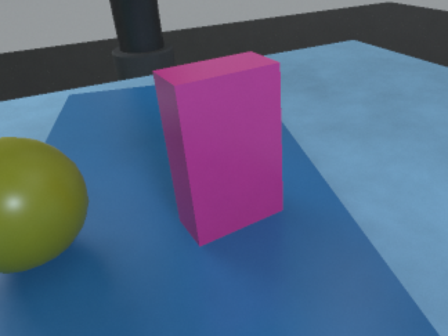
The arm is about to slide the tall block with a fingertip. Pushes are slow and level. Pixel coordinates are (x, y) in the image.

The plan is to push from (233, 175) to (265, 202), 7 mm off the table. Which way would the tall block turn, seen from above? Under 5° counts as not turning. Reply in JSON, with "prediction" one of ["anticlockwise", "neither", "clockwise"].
{"prediction": "clockwise"}
